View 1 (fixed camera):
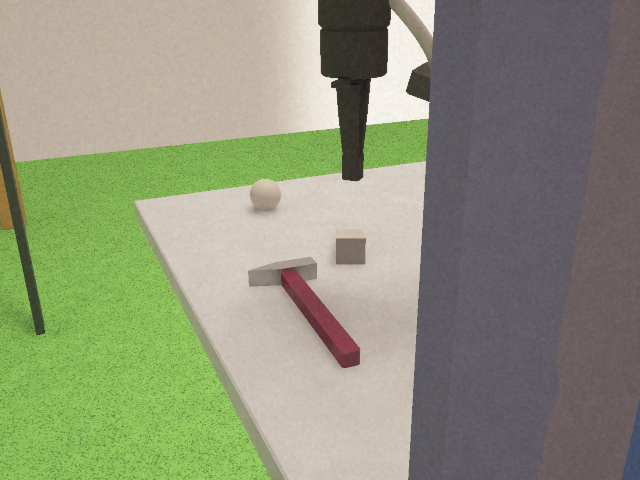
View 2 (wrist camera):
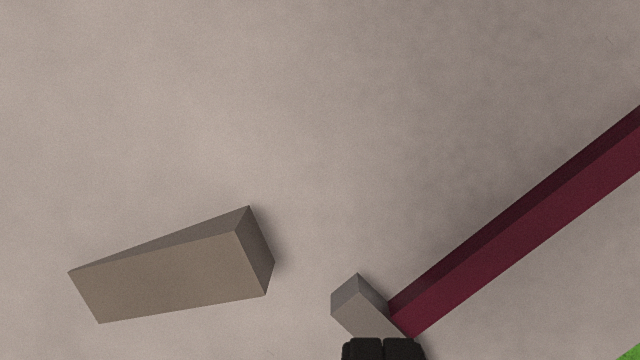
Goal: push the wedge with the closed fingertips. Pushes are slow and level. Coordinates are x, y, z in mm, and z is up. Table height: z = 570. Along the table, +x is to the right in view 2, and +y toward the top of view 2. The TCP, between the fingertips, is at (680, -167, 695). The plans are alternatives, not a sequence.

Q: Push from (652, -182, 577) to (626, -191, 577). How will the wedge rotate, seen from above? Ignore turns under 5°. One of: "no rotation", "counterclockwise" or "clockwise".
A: no rotation

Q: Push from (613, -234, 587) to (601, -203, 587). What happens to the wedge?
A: It slides, and turns counterclockwise by about 15° (seen from above).

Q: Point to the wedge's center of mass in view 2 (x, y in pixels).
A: (189, 267)

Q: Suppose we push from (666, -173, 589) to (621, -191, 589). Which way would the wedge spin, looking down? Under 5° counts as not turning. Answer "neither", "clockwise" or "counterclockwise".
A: neither

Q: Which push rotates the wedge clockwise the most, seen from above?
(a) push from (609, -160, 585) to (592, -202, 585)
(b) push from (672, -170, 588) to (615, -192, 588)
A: (a)
